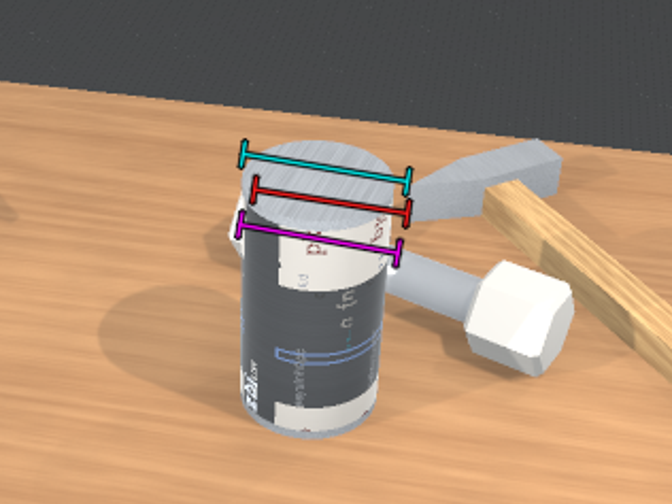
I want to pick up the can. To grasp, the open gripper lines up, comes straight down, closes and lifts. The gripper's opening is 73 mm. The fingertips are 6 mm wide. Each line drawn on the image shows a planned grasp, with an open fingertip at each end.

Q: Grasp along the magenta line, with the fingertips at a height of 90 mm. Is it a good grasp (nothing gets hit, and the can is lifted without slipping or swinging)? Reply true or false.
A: true
